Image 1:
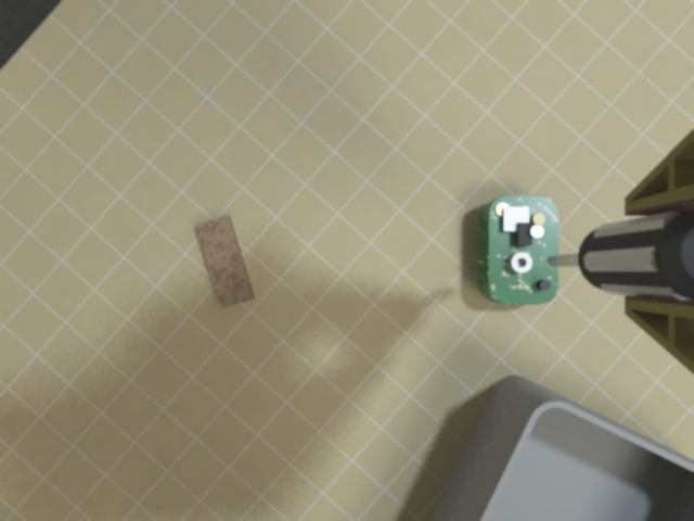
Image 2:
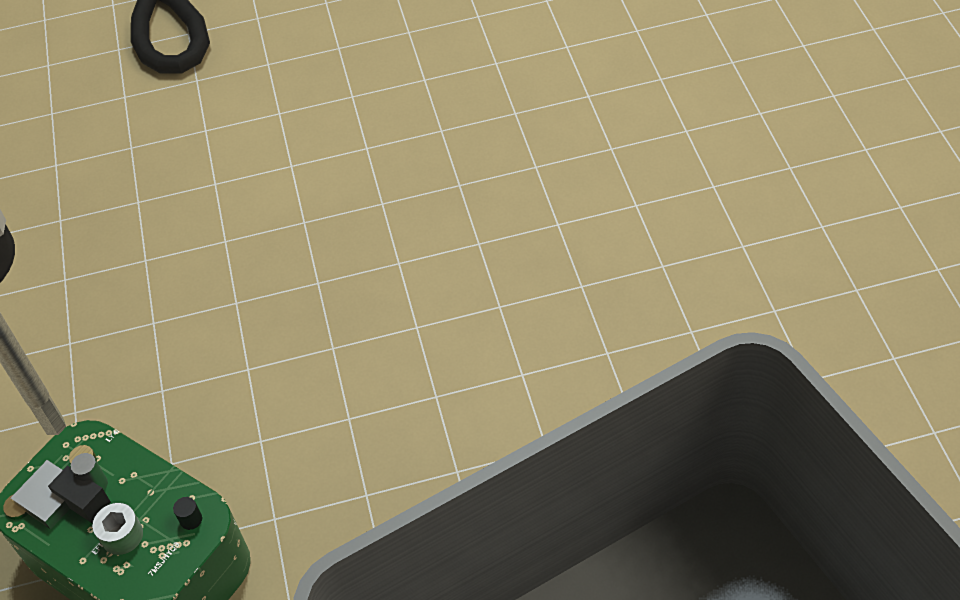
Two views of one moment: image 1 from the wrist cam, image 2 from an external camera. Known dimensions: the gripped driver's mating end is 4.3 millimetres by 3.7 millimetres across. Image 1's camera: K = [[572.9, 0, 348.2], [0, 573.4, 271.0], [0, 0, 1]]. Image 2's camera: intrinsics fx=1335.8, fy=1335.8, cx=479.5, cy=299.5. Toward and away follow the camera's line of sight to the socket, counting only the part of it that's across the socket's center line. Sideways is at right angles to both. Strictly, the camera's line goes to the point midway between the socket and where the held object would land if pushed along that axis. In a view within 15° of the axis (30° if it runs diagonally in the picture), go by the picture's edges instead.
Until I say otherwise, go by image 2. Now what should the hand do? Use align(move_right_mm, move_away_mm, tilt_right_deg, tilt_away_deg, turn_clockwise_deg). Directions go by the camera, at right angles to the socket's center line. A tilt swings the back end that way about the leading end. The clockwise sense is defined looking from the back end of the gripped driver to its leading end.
align(-0.2, -0.1, 0, 0, 0)
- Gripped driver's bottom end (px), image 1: (551,261)
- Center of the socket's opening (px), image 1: (521,262)
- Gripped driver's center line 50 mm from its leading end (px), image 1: (612,258)
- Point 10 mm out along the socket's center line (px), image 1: (528,262)
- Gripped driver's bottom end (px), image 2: (55,427)
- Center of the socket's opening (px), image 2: (113,522)
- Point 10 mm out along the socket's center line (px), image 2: (99,498)
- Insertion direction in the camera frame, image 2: [0.07, 0.60, 0.80]
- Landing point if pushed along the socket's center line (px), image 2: (114,521)
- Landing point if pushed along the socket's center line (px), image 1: (522,262)
